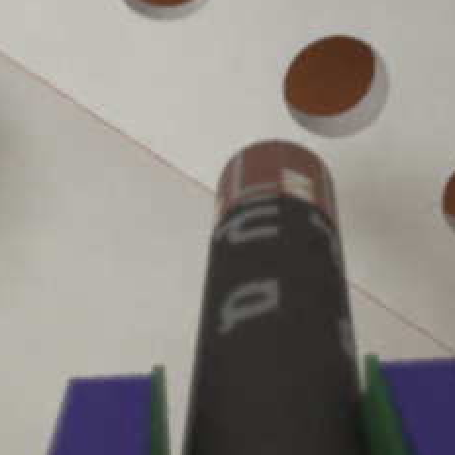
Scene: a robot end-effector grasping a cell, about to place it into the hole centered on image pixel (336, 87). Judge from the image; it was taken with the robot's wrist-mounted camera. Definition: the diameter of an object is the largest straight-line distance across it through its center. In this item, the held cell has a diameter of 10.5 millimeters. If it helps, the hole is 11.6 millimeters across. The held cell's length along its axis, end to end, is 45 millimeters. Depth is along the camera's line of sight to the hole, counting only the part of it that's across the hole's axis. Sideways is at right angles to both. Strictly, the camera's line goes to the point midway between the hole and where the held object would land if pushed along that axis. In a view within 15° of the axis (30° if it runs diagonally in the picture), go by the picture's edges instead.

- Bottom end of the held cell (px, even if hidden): (275, 191)
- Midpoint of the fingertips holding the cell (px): (266, 451)
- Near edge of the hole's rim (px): (316, 40)
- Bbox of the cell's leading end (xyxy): [219, 140, 332, 241]
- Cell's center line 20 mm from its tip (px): (275, 325)
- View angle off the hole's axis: 19 deg
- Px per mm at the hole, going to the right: 9.3
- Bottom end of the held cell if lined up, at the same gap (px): (373, 147)
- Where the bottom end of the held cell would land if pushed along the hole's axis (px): (256, 124)

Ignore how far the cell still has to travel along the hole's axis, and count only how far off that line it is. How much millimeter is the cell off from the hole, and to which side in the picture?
10 mm to the left

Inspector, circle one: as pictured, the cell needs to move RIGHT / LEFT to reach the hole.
Right

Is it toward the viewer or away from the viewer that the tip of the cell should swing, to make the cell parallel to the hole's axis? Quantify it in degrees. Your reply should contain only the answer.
1 deg away

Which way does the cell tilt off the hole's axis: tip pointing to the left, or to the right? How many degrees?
7 deg right

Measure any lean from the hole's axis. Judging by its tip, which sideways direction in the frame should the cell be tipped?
Left
